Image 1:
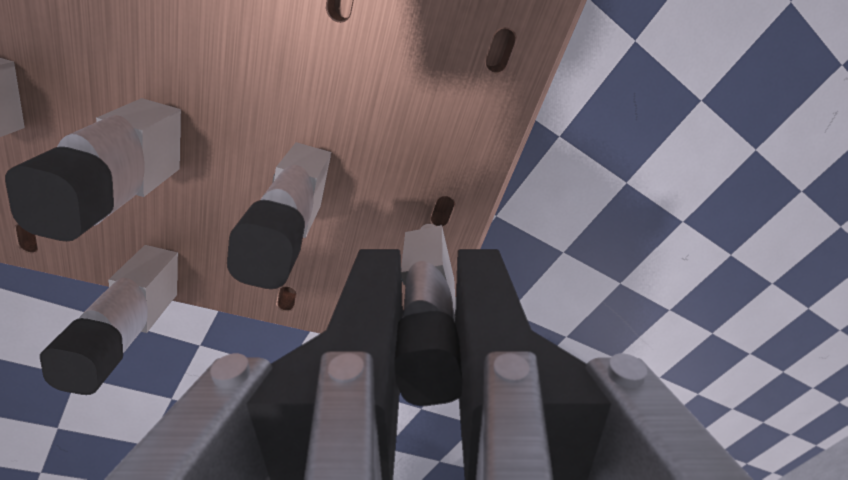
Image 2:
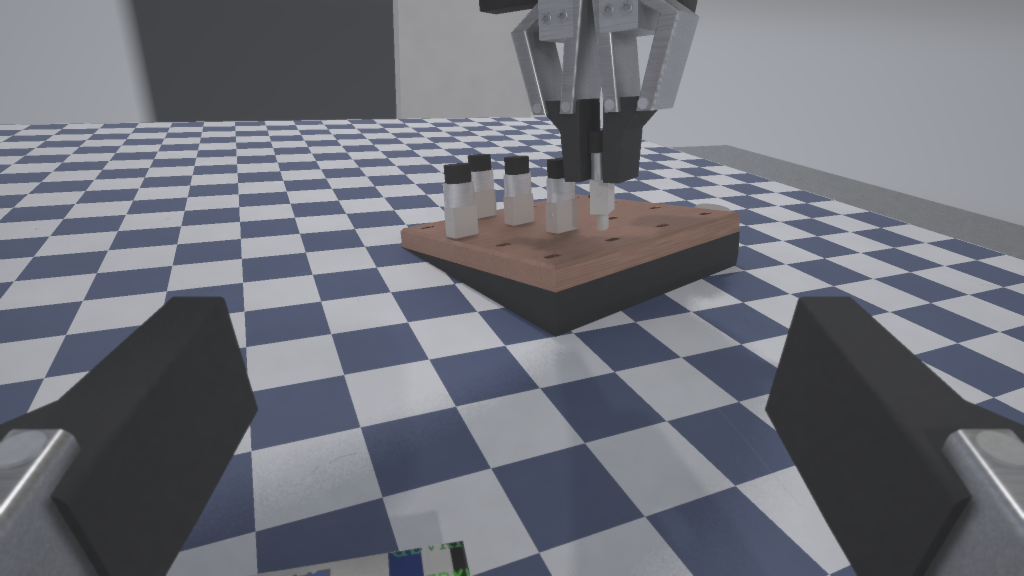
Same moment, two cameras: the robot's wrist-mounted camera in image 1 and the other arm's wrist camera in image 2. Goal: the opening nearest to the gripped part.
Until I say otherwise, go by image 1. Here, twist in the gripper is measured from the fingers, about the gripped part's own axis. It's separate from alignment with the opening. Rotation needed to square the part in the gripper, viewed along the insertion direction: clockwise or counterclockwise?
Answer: Clockwise

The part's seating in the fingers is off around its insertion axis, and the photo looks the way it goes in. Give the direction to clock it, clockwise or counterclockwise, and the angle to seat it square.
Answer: clockwise, 12.2°

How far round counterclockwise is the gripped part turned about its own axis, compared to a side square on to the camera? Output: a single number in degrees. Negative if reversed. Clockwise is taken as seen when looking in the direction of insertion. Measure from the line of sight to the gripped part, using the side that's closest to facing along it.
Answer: +13.0

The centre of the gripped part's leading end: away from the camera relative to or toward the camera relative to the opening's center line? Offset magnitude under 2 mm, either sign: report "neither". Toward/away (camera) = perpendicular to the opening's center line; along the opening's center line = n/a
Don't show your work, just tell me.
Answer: away

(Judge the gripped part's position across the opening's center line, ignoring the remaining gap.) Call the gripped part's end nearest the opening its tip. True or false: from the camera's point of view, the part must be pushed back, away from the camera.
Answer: False

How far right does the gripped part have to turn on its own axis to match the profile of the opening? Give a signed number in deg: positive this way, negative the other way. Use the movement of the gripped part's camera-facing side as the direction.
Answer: +29.3
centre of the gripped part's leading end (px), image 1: (430, 237)
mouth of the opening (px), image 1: (442, 212)
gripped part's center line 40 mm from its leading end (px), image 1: (428, 349)
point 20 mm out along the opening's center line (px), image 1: (444, 252)
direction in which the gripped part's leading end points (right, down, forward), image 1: [0.01, -0.51, 0.86]
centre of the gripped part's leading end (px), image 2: (602, 228)
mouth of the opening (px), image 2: (612, 239)
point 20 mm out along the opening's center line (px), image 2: (612, 199)
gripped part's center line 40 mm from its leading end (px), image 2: (601, 145)
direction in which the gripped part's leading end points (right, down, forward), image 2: [0.06, 0.95, 0.30]
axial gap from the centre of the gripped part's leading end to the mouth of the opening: 6.0 mm
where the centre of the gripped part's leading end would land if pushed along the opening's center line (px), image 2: (602, 240)
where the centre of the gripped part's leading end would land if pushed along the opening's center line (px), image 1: (430, 226)
